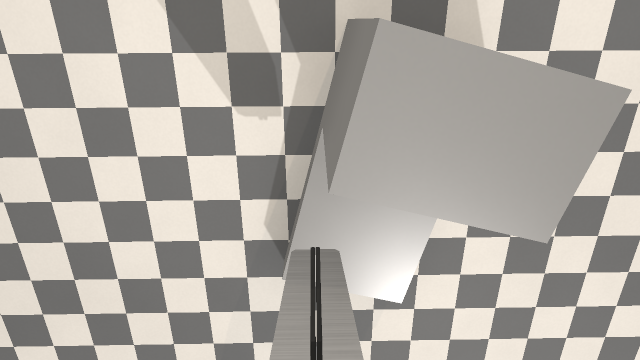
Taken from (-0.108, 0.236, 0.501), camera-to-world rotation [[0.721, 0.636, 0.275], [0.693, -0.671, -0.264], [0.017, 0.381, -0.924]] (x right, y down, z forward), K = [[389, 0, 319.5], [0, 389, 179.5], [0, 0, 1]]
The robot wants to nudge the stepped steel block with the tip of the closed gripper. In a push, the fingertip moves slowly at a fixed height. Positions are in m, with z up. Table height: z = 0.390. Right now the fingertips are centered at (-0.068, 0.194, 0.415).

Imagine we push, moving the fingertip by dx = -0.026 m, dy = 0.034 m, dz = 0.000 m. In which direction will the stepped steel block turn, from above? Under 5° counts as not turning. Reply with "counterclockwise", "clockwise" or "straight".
clockwise

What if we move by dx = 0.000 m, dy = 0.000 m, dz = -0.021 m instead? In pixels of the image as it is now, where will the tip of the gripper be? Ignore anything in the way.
(315, 220)
